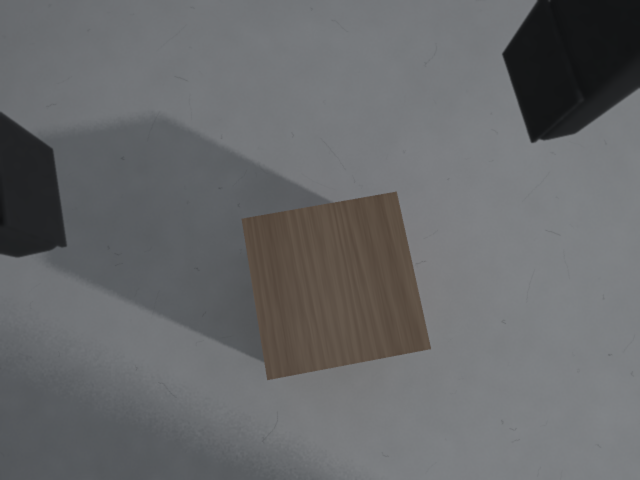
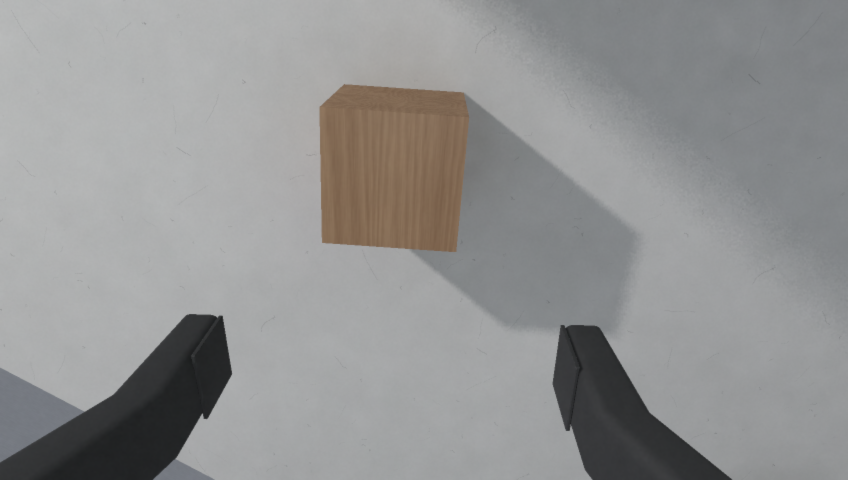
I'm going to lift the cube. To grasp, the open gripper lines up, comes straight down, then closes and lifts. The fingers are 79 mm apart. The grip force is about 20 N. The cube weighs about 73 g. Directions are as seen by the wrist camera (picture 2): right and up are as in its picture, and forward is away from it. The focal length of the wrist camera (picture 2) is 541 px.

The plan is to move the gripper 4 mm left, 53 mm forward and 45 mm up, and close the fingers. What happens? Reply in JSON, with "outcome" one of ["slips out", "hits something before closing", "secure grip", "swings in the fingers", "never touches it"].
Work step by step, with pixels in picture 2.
Open fingertips: (271, 182) and (504, 187)
Their height above the table: 56 mm
Way in: clear.
Between the pads: nothing. They close 6 mm short of it.
Answer: {"outcome": "never touches it"}

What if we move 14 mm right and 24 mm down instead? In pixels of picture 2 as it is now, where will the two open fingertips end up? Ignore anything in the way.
(286, 445) and (615, 456)

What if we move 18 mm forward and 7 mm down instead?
(251, 356) and (540, 365)

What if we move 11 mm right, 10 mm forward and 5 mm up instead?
(285, 316) and (590, 325)

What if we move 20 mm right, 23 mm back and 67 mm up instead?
(286, 31) and (688, 38)

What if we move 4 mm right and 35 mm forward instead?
(282, 323) and (541, 330)

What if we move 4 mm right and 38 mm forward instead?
(285, 321) and (540, 329)

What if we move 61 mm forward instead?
(290, 311) and (513, 317)
